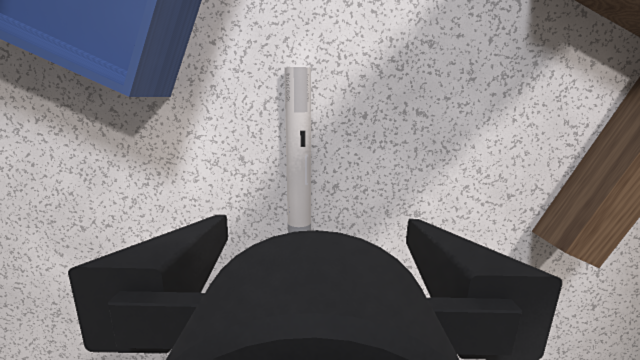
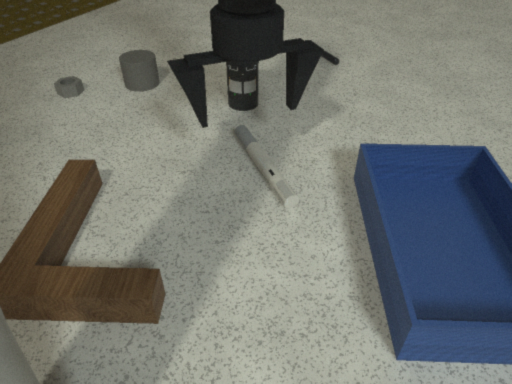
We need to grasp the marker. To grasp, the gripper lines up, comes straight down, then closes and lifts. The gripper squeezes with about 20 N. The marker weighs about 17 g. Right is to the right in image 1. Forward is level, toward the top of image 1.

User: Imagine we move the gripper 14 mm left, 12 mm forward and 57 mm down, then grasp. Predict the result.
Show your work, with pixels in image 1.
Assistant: Open fingertips: [230, 174] and [364, 177]
Their height above the table: 6 mm
Way in: clear.
The fingers overlap it by 10 mm from their tips.
Width at the pads: 15 mm
Once gripped, the pads press on it head-on.
Weight: about 17 g
Center of mass: [298, 180], 3 mm horizontally from the middle of where it's gripped
The pads can hold that.
Answer: It's held firmly, and lifts cleanly.
